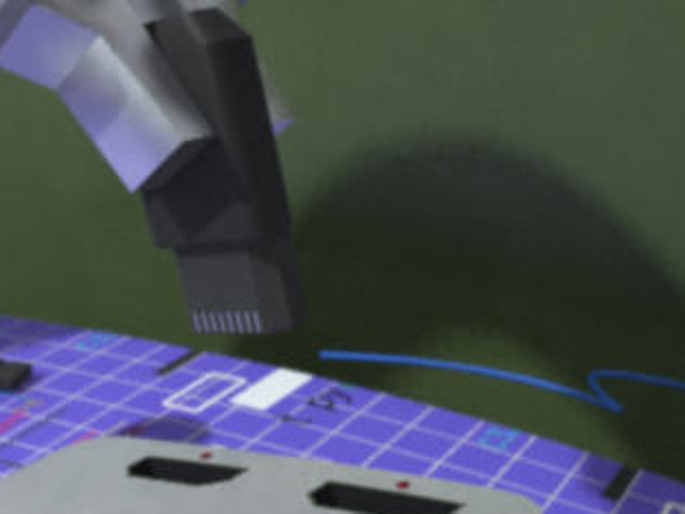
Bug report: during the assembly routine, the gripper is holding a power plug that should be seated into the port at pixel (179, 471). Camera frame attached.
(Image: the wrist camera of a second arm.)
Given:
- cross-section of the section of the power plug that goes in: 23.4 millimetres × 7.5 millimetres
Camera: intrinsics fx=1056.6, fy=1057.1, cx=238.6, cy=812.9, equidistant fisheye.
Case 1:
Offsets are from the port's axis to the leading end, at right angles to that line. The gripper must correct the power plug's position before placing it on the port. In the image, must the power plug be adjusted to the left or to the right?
To the left
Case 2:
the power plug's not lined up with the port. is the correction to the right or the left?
to the left
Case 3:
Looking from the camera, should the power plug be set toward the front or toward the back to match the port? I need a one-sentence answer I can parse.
It should be set toward the front.
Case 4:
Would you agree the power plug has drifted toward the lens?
No
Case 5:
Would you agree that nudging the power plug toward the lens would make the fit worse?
No
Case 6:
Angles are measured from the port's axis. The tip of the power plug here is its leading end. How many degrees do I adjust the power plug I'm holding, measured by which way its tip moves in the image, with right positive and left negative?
-2.0°
